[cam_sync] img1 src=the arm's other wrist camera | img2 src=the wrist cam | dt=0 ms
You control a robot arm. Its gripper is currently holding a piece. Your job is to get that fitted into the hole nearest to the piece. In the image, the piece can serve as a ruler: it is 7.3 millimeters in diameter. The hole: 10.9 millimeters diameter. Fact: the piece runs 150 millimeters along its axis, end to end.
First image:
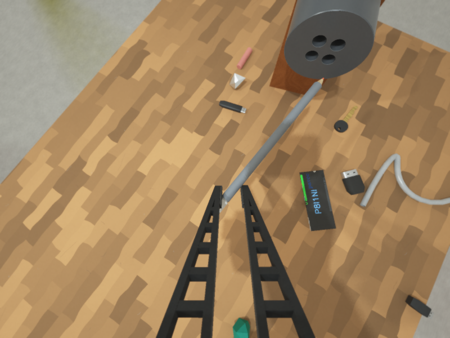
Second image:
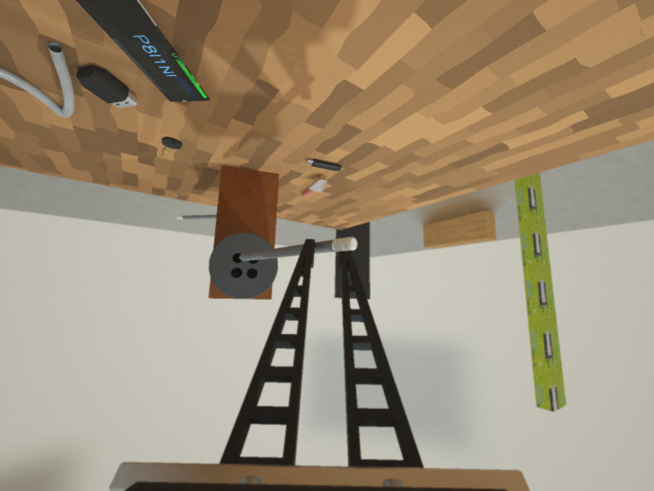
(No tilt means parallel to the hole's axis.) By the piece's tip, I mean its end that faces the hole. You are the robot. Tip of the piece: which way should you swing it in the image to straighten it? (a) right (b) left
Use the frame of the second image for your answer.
a
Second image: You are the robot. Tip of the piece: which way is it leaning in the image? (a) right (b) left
b
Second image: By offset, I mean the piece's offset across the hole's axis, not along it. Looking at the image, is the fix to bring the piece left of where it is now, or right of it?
The fix is to bring it left.
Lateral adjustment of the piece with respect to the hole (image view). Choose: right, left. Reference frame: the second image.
Left
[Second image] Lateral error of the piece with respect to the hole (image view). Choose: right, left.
Right
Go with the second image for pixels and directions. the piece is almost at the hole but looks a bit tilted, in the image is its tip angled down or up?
its tip is angled up.
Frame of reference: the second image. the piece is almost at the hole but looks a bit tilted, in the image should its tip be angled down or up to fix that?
its tip should be angled down.
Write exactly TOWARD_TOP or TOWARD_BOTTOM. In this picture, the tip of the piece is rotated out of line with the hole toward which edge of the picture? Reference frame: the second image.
TOWARD_TOP
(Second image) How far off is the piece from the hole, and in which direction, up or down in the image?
2.5 mm down
